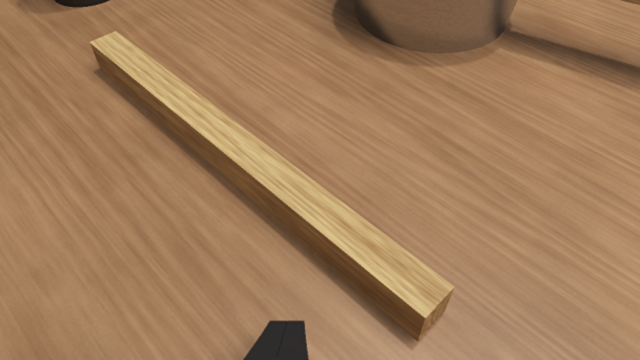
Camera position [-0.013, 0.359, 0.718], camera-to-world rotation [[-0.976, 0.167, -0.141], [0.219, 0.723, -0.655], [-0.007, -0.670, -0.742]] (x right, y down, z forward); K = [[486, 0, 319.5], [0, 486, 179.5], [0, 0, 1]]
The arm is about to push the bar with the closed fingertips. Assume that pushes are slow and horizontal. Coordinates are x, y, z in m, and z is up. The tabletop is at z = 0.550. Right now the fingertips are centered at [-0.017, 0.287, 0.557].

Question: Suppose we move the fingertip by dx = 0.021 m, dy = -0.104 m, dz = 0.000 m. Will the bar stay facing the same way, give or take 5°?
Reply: Yes.
